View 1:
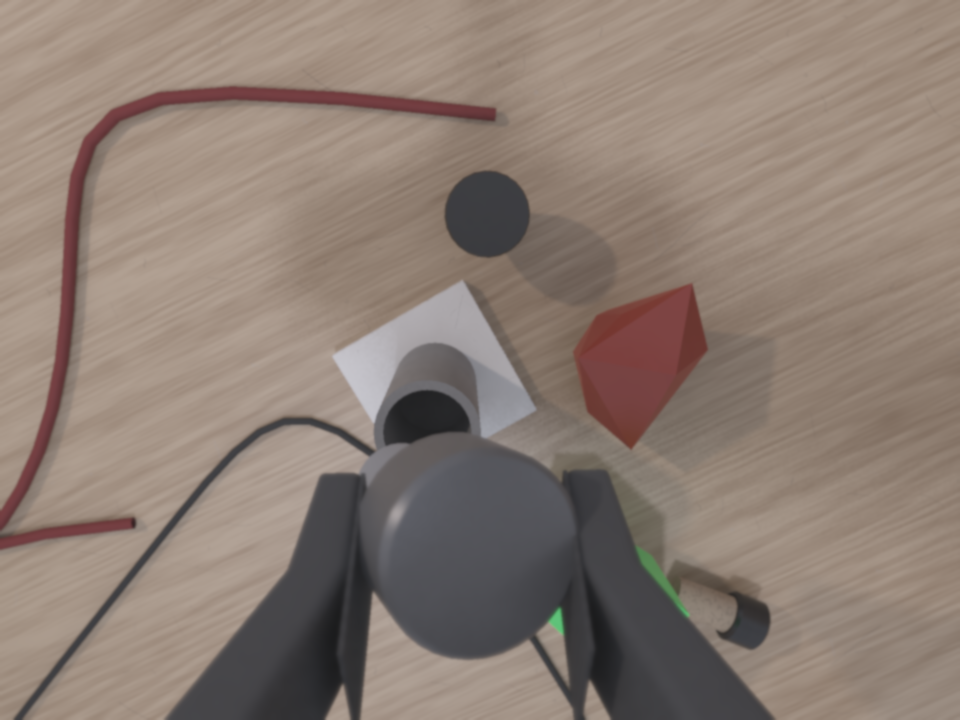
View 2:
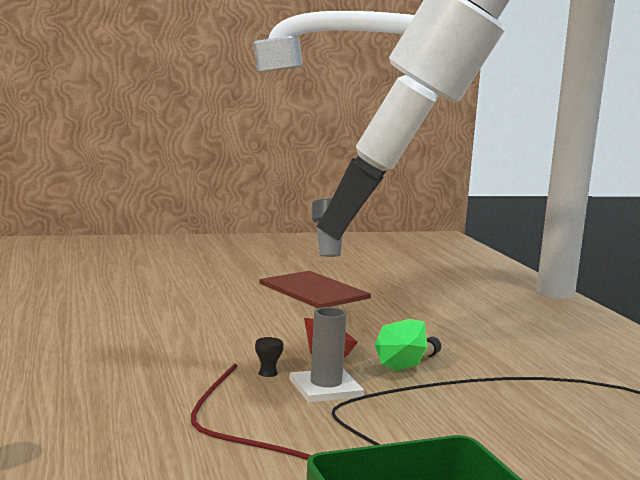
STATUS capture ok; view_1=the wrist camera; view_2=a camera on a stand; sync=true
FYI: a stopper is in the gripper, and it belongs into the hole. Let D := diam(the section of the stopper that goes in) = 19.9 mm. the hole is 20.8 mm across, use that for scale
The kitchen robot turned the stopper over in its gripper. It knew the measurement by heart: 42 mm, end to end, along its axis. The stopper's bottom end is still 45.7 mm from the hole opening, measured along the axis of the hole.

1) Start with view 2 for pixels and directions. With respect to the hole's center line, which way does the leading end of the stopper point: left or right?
right

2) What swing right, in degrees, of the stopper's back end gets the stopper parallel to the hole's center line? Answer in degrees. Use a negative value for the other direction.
3

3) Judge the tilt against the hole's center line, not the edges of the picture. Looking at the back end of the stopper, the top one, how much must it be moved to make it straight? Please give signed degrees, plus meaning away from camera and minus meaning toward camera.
-21°

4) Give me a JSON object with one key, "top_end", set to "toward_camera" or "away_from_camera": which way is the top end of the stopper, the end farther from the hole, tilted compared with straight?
{"top_end": "away_from_camera"}

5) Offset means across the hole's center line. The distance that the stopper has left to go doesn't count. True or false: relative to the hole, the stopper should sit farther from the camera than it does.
True

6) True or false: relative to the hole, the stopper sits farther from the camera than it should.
False

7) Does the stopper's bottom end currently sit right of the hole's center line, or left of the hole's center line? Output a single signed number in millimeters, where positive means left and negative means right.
2.8

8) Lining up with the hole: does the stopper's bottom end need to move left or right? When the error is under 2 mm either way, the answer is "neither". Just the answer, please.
right
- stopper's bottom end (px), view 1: (399, 488)
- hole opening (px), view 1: (427, 432)
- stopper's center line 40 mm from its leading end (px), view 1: (482, 552)
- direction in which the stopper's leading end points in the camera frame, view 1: [-0.36, -0.07, 0.93]
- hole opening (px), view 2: (330, 312)
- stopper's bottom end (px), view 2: (330, 255)
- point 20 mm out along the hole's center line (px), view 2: (331, 287)
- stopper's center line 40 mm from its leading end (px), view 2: (330, 203)
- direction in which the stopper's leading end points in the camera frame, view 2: [0.00, 0.99, -0.13]
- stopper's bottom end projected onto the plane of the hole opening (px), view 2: (326, 312)
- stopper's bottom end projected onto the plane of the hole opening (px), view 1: (414, 422)

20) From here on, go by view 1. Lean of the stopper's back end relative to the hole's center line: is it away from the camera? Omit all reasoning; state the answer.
no

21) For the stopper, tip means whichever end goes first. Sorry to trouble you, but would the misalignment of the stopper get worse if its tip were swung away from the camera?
Yes
